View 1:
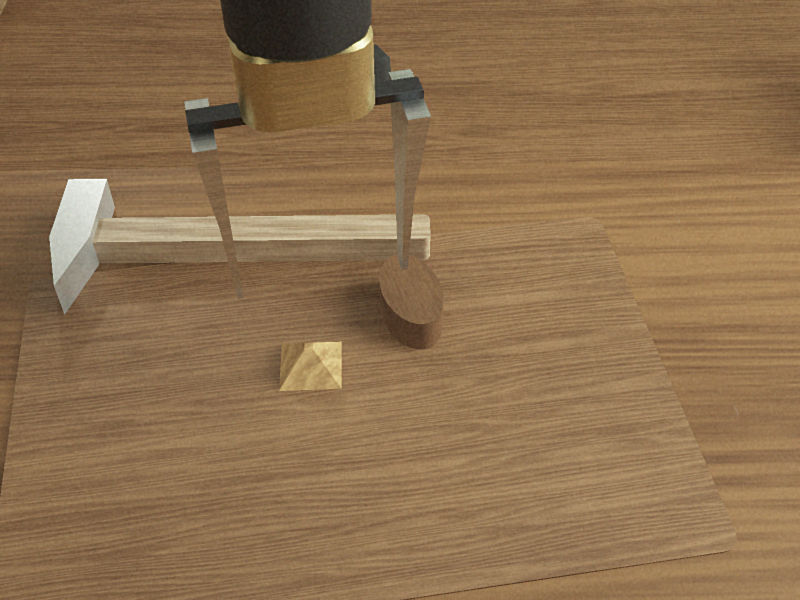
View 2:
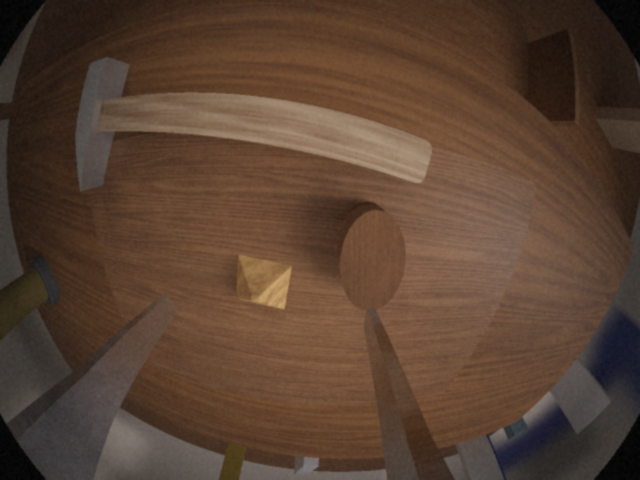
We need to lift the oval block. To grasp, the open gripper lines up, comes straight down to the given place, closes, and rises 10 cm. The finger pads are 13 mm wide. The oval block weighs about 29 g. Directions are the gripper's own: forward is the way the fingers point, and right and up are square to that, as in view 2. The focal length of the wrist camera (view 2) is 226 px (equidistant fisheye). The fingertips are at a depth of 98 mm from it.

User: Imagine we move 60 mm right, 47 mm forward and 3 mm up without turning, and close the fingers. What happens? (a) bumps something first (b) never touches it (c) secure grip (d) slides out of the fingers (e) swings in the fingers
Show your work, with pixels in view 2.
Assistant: Open fingertips: (294, 264) and (438, 264)
Their height above the table: 11 mm
Way in: clear.
The fingers overlap it by 14 mm from their tips.
Width at the pads: 37 mm
Once gripped, the pads press on it head-on.
Weight: about 29 g
Center of mass: (369, 257), 6 mm horizontally from the middle of where it's gripped
The pads can hold that.
Answer: c

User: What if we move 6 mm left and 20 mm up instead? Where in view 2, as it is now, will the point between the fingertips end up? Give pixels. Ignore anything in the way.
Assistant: (239, 275)

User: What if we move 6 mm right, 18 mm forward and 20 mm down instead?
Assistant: (280, 322)

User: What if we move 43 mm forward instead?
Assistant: (276, 270)

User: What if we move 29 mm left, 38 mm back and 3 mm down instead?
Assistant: (169, 369)

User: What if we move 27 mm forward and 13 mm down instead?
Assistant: (272, 303)
